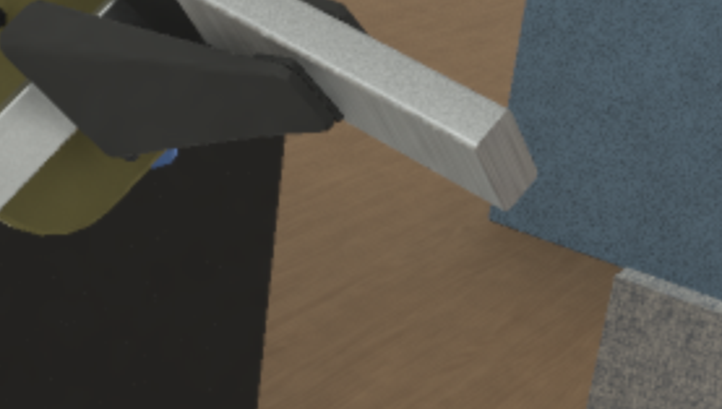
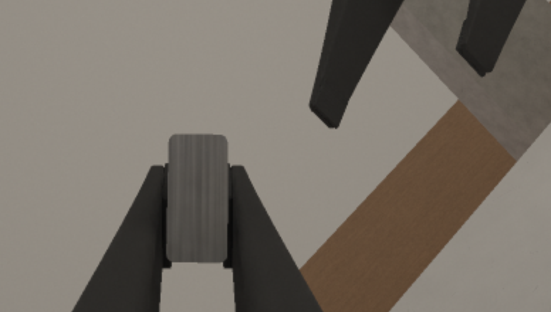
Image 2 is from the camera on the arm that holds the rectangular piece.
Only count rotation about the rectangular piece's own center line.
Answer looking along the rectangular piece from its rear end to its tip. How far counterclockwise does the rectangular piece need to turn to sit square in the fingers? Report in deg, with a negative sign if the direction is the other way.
1

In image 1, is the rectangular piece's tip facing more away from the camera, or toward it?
Toward
